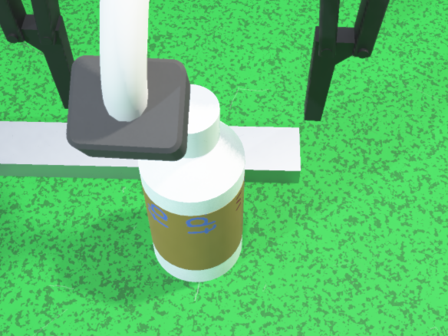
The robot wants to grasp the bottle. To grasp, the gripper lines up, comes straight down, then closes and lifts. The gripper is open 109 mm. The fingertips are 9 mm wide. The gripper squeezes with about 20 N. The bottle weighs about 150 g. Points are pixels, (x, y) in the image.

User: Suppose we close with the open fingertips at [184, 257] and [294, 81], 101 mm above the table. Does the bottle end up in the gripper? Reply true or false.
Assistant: false
